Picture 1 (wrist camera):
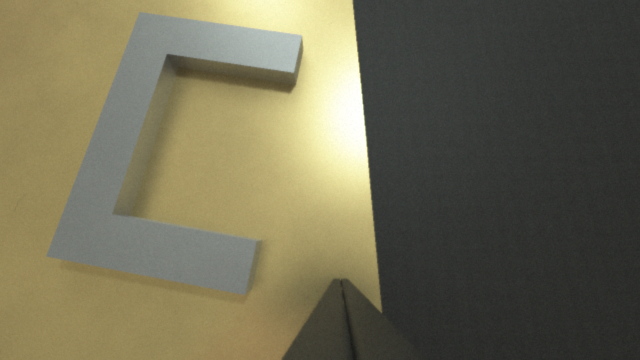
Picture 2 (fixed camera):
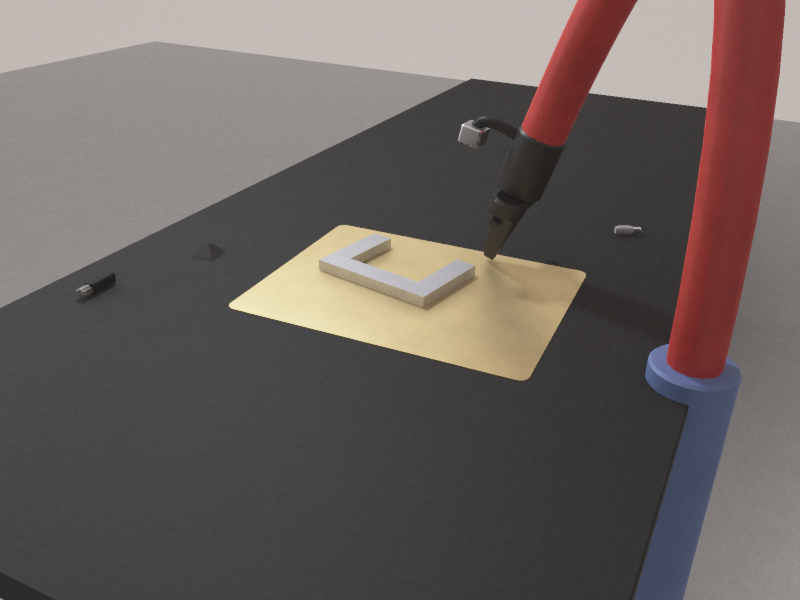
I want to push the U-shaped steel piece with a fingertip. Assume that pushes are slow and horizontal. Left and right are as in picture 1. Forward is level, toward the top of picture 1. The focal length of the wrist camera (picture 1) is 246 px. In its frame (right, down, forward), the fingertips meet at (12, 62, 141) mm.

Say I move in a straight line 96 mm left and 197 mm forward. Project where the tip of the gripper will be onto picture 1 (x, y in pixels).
(206, 3)

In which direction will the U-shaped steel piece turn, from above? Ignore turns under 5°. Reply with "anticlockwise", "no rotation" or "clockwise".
anticlockwise

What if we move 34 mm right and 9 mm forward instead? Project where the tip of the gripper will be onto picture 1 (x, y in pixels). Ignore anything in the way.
(399, 273)
